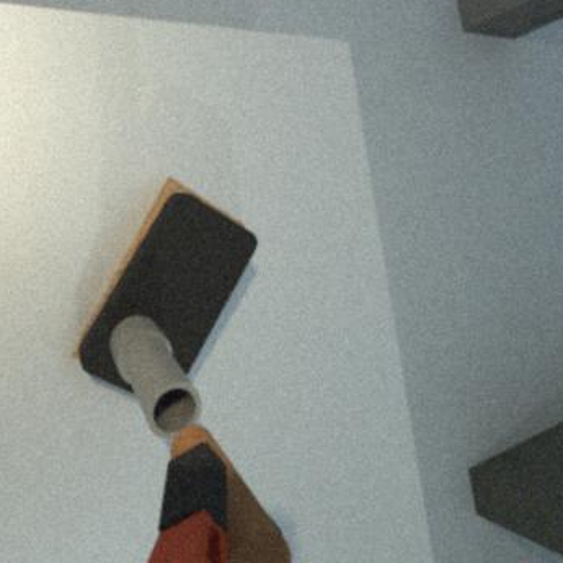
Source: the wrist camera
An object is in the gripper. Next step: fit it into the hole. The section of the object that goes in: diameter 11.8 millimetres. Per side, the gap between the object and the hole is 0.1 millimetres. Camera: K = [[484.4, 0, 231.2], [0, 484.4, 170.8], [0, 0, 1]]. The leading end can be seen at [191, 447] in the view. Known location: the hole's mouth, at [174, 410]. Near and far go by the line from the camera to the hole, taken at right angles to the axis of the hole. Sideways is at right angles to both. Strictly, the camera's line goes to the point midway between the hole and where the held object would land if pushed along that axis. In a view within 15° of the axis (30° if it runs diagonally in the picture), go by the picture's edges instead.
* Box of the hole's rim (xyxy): [153, 388, 195, 432]
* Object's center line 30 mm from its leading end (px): [237, 530]
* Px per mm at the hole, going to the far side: 3.4
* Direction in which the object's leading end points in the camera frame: [-0.37, 0.01, 0.93]
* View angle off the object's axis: 33 deg
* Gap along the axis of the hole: 14 mm
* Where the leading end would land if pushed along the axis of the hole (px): [176, 420]
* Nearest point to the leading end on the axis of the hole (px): [189, 436]
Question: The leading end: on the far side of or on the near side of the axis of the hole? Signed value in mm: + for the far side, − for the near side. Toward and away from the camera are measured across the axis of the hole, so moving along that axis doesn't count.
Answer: 3
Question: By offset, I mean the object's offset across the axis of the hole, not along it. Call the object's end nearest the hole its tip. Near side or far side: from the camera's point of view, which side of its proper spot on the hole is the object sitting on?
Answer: Far side
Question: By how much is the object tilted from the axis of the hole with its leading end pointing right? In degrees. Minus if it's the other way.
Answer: 0
